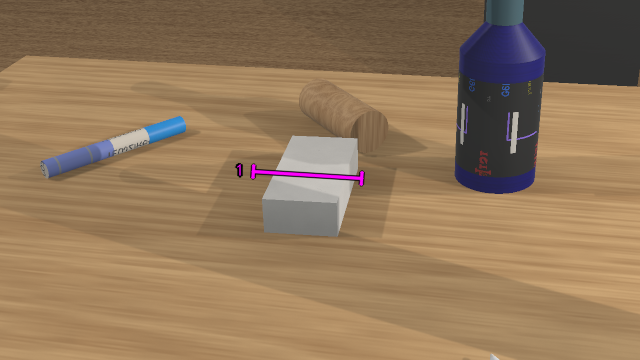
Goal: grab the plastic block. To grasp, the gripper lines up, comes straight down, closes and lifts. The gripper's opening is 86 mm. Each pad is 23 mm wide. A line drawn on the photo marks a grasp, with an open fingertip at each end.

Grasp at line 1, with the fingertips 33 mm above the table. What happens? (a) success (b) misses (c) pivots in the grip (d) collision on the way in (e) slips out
b
